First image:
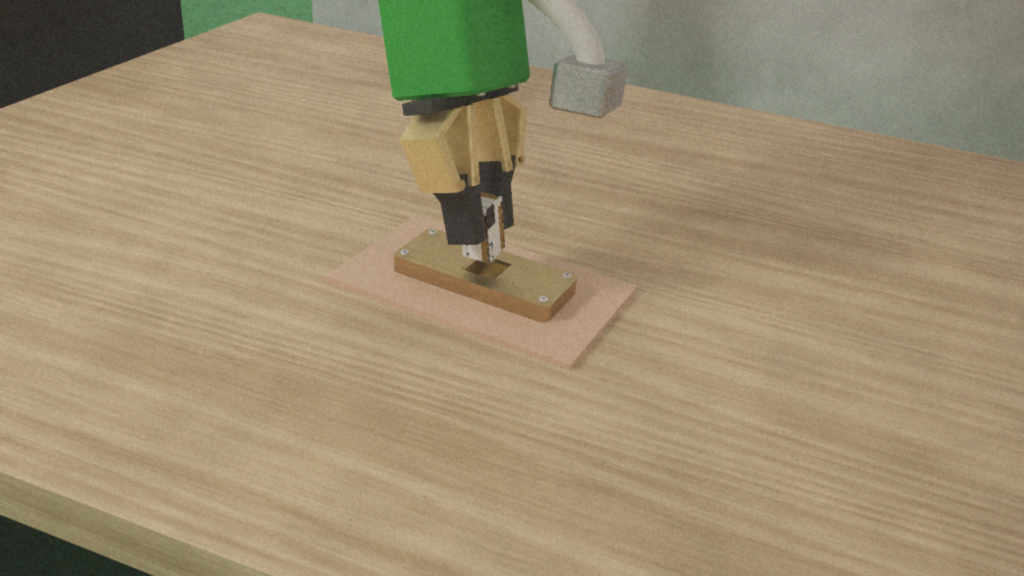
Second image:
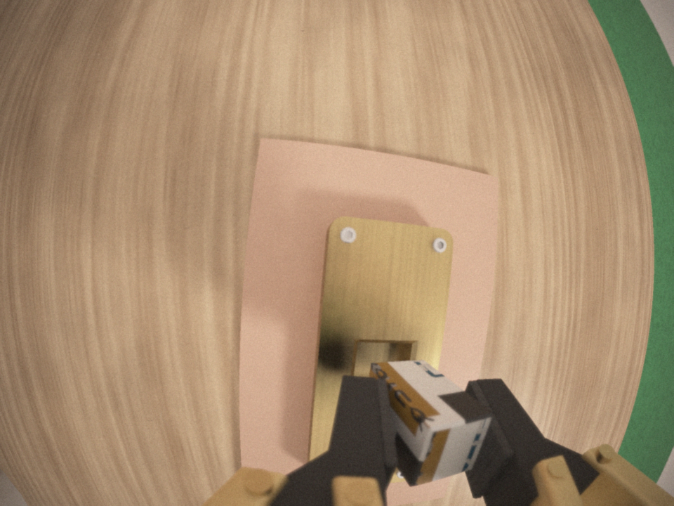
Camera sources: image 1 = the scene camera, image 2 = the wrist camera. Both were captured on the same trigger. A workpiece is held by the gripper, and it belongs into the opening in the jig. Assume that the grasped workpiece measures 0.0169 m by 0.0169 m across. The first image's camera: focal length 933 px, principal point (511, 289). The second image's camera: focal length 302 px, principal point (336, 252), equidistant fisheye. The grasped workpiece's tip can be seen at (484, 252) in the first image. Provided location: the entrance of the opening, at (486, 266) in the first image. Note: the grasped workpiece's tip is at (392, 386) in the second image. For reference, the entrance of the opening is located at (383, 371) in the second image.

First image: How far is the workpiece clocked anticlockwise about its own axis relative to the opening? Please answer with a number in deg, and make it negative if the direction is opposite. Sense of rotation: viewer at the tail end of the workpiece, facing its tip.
0
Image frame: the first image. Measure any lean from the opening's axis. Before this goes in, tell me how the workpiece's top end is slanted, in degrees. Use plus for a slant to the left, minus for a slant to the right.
+7°
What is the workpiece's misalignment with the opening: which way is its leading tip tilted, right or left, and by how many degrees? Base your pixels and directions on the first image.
Right, 7 degrees
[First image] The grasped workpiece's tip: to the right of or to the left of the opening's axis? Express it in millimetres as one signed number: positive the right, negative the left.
-2
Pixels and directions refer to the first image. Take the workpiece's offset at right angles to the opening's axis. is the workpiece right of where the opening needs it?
no
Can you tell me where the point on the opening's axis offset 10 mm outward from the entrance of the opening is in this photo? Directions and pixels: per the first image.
(487, 250)
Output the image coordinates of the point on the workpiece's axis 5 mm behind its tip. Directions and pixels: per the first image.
(483, 244)
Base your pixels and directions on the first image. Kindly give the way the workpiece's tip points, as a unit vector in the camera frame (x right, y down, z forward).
[0.05, 0.81, 0.59]
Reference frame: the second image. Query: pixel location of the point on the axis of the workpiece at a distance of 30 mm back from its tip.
(447, 446)
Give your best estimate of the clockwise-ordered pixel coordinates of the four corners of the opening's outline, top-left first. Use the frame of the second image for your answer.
(358, 343), (413, 344), (405, 395), (352, 396)
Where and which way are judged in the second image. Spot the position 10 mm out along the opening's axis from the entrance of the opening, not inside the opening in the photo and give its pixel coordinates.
(392, 383)
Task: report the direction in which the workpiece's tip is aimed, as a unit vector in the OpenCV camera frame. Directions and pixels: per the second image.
[-0.25, -0.08, 0.96]
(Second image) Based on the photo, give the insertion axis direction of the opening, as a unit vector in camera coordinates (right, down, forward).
[-0.13, 0.01, 0.99]
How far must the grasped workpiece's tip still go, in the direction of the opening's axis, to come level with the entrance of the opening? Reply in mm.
8 mm
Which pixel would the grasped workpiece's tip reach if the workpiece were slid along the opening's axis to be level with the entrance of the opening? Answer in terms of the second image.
(384, 375)
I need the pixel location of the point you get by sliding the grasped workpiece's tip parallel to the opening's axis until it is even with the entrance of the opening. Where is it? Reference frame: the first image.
(483, 266)
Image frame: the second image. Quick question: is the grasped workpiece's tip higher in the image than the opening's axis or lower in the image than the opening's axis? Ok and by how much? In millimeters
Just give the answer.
Lower, 2 mm
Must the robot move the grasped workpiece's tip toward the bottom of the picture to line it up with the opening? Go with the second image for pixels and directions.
No
